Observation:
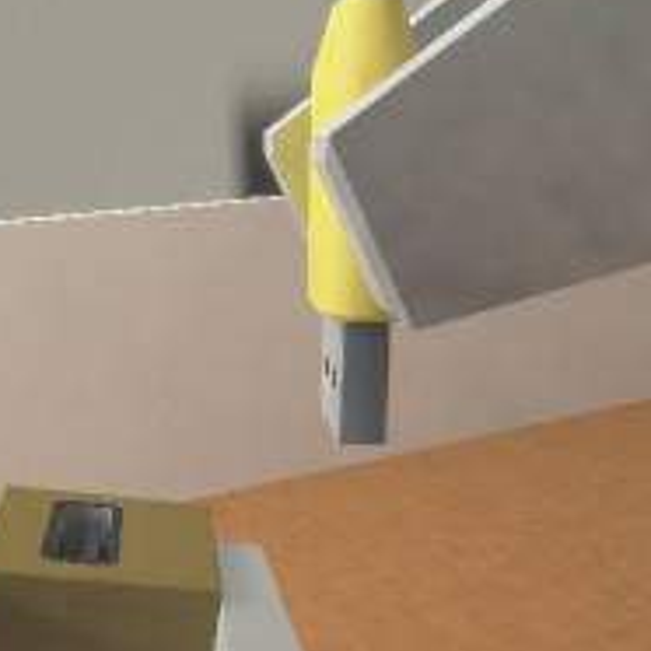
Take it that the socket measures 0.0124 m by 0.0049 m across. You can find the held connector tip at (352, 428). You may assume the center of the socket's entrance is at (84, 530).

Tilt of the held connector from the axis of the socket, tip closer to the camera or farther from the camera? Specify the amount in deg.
1° farther

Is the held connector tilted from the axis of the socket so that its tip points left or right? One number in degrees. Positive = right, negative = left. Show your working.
Tip at (352, 428)
30 mm back along its center line: (362, 113)
If it were straight, that would be at (404, 116)
The difference has a component of 42.1 px left
At about 10.94 px/mm, that's 42.1 / 10.94 = 3.8 mm
Its tail end leans asin(3.8 / 30) = 7° that way, so its tip points right
Answer: 7

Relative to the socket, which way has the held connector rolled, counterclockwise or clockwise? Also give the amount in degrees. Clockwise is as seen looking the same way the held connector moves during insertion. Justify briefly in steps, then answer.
Across its tip, its midline runs from (329, 428) to (374, 428)
Matched to the socket, that would run from (329, 429) to (374, 428)
So it's rolled about 2° clockwise
Answer: 2° clockwise

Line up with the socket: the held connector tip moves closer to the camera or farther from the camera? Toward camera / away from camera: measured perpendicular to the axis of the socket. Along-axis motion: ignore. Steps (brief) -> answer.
Tip at (352, 428), socket at (84, 530)
Gap along the axis ≈ 11.6 mm
Pushed straight in, it lands at (333, 539)
Its miss has a component of 26.5 px farther from the camera
Scale that way ≈ 4.03 px/mm
Offset = 26.5 / 4.03 = 6.6 mm
Answer: closer

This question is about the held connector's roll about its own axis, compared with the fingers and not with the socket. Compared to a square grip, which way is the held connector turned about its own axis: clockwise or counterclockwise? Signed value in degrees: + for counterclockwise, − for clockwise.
-7

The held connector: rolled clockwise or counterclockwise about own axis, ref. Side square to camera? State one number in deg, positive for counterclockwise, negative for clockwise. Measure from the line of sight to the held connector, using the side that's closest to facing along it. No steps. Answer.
10

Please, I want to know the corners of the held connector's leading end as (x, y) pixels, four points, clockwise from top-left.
(321, 412), (364, 412), (386, 447), (337, 447)

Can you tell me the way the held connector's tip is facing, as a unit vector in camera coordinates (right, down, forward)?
[-0.01, 0.98, 0.20]

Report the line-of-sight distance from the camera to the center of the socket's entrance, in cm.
9.4 cm

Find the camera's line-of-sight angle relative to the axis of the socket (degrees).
67

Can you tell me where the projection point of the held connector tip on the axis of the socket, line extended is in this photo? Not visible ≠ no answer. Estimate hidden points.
(97, 411)

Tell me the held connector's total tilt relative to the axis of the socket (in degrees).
7
